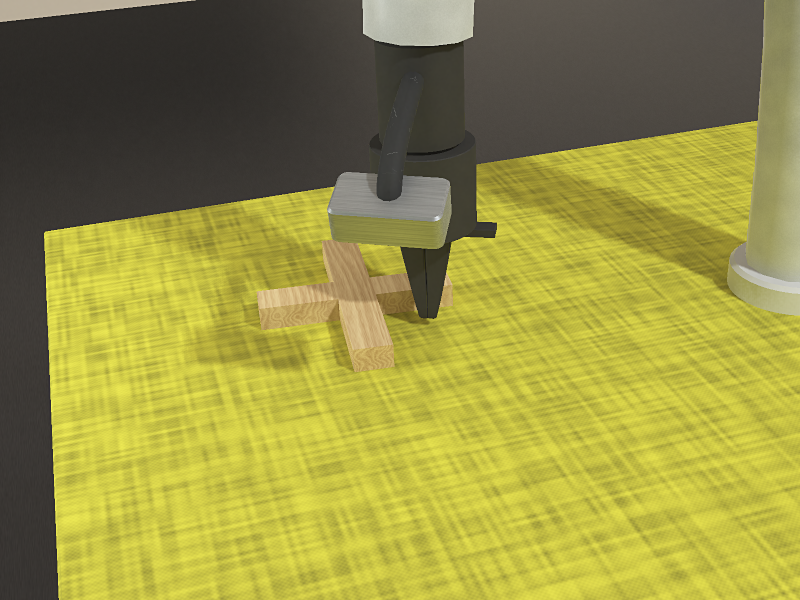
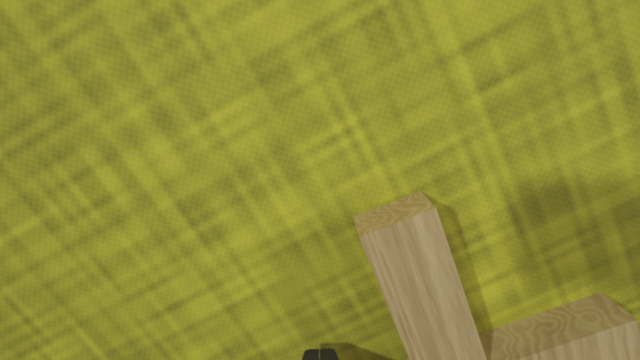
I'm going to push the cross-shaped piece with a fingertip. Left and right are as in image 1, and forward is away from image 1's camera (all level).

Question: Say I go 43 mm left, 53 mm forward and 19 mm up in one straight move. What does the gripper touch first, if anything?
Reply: The cross-shaped piece
